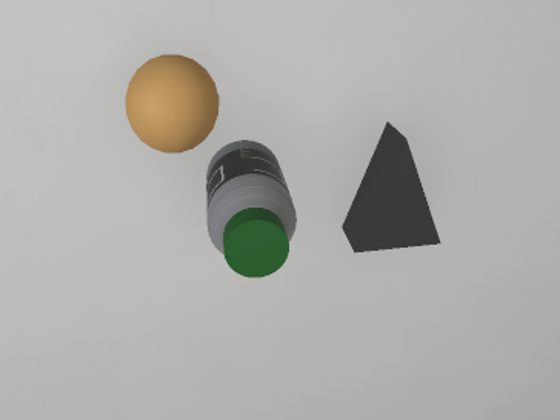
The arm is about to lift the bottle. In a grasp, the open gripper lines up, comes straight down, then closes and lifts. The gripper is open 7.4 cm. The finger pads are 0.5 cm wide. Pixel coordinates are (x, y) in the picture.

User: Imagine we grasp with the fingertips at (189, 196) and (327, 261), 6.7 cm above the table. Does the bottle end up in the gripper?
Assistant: Yes
